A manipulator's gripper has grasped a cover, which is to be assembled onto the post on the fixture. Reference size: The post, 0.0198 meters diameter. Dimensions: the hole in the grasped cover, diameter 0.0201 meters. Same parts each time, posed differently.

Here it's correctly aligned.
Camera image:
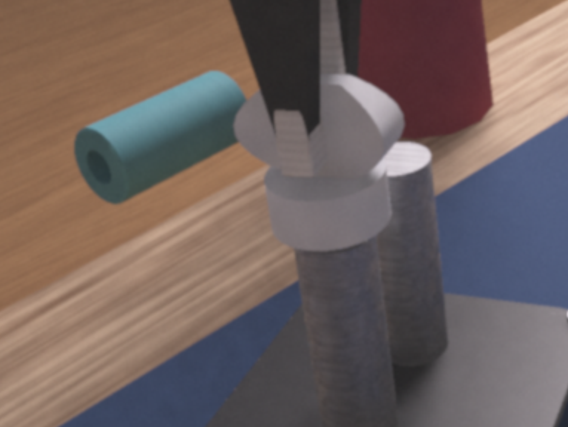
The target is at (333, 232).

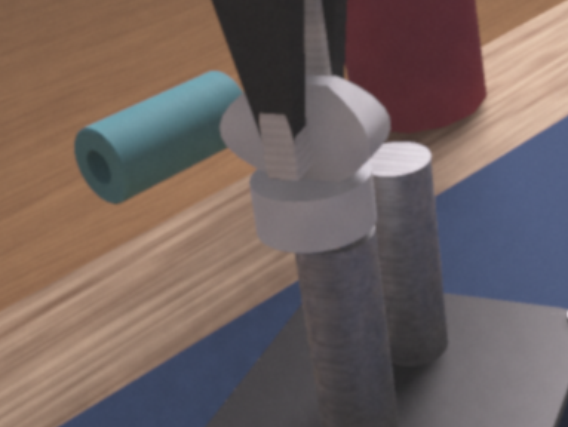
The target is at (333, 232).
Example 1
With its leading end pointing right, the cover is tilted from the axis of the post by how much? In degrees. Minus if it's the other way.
-1
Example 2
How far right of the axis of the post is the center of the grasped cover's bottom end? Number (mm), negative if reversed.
-3.6

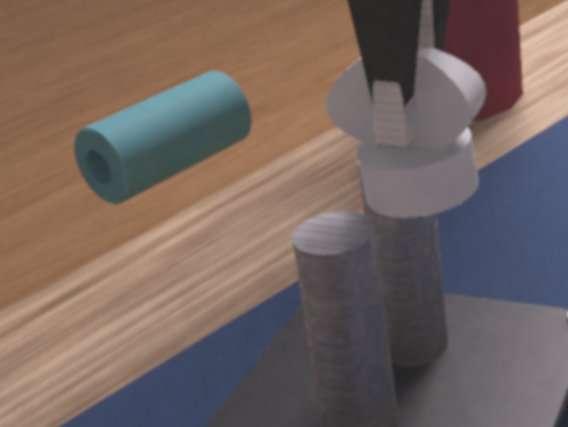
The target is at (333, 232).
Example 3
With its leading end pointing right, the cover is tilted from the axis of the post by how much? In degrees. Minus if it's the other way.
+4
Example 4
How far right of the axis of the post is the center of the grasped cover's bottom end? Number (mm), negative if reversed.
+22.7

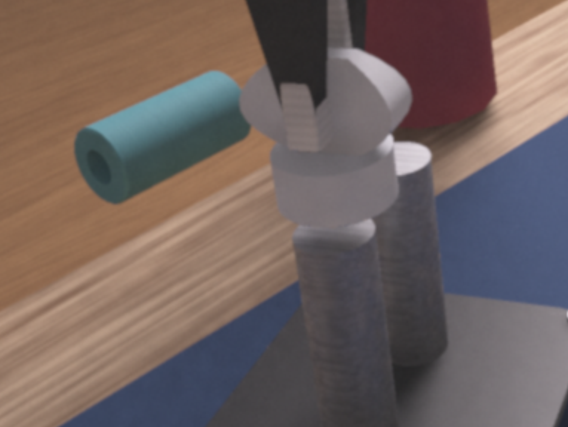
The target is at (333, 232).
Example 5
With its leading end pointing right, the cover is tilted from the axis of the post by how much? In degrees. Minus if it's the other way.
0
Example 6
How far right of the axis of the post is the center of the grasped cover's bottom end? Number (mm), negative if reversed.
+2.2

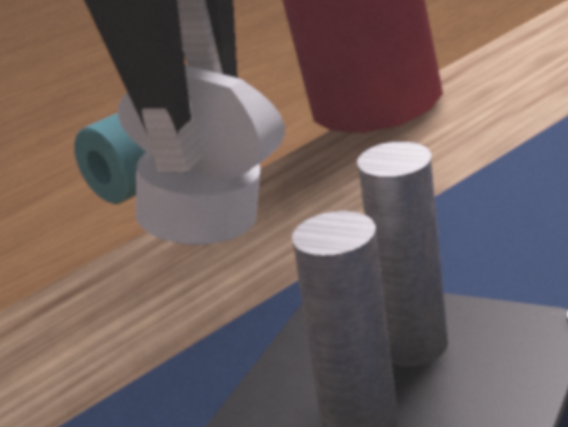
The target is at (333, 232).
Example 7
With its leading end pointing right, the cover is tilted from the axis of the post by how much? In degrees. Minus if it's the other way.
-12
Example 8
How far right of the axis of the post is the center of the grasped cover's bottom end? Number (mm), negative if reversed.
-31.1

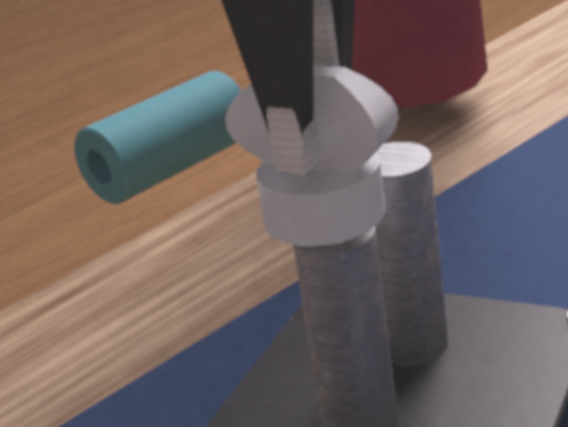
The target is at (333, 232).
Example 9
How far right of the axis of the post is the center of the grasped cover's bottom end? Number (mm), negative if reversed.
-1.4
